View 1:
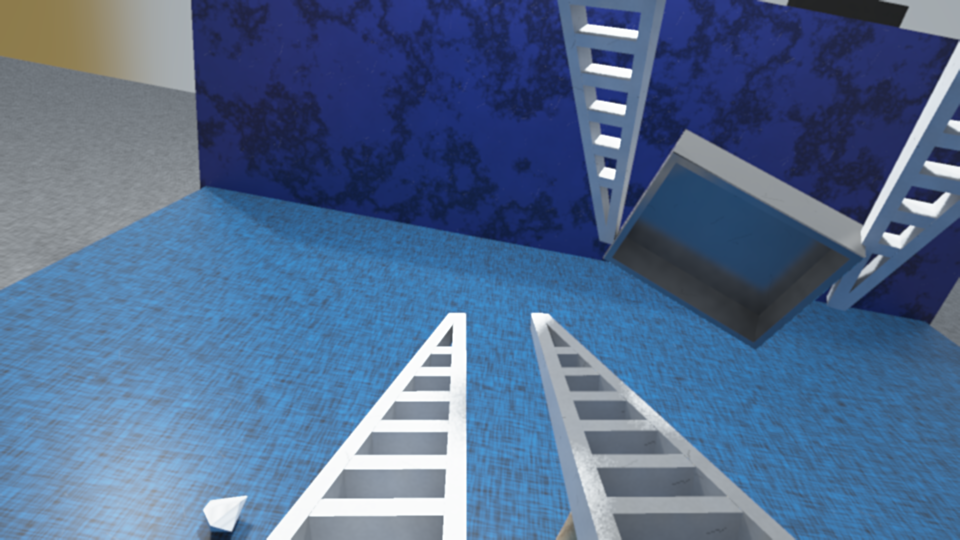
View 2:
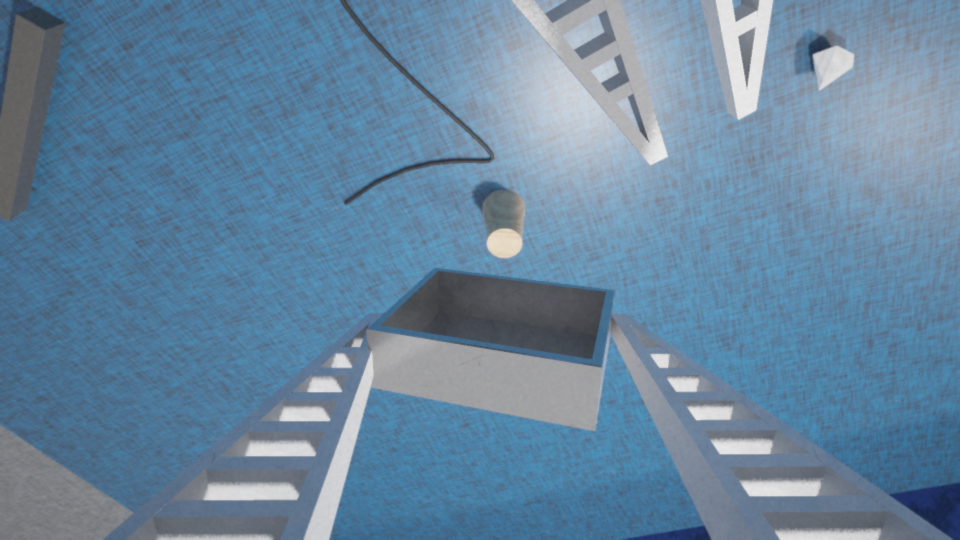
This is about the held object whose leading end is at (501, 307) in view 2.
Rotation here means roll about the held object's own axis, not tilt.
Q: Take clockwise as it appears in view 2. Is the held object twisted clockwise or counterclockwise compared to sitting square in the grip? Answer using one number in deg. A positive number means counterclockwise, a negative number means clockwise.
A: -18.4

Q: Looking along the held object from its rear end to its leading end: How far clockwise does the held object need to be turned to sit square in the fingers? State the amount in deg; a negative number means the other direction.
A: 18.4

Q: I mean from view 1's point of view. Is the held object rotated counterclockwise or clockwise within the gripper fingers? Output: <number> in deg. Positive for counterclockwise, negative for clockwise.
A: -18.4

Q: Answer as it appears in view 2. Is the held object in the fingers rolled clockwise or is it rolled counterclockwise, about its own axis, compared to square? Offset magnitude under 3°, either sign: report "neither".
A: clockwise
